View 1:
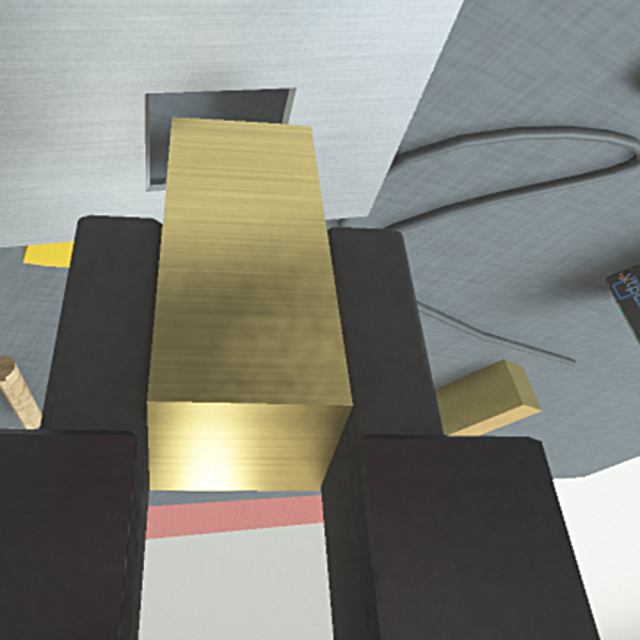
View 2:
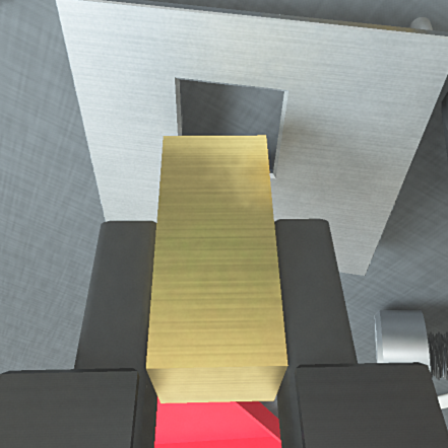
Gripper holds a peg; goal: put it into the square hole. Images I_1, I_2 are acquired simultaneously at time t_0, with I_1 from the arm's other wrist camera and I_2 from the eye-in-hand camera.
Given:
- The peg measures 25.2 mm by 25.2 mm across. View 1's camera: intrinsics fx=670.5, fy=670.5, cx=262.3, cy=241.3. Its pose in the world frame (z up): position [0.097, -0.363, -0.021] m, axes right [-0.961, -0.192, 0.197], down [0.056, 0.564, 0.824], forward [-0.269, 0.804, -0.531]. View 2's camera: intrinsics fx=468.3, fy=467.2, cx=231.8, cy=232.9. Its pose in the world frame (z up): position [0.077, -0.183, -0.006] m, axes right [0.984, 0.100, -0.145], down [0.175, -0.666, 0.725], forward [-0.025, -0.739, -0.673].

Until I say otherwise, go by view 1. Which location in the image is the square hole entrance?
(216, 143)
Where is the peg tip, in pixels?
(237, 174)
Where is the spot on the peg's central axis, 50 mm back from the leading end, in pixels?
(241, 404)
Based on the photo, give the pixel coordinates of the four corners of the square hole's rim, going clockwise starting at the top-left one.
(149, 97), (291, 91), (270, 180), (150, 188)
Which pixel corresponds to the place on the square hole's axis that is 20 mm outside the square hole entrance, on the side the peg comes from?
(233, 220)
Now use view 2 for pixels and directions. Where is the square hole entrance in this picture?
(229, 131)
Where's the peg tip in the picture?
(215, 169)
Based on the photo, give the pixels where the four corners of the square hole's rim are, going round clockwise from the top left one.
(178, 81), (284, 93), (272, 175), (182, 164)
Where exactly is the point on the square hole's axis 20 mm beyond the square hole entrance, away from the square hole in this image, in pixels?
(216, 178)
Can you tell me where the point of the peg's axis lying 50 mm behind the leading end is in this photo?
(217, 352)
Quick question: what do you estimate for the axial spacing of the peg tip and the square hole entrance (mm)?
12 mm
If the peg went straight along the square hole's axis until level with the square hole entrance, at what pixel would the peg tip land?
(222, 142)
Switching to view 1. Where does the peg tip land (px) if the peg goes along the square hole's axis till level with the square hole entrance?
(226, 128)
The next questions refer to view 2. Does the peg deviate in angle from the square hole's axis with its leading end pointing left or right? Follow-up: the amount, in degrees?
left, 12°
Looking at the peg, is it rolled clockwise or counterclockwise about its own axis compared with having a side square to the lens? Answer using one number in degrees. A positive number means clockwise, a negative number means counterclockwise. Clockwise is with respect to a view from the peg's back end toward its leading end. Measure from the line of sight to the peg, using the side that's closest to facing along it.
0
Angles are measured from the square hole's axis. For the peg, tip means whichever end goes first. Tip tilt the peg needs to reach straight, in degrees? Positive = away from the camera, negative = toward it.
+7°
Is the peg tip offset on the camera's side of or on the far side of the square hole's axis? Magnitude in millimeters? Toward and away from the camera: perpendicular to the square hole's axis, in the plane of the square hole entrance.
far side, 4 mm
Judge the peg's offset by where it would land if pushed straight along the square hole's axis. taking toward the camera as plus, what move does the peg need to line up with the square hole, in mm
+4 mm
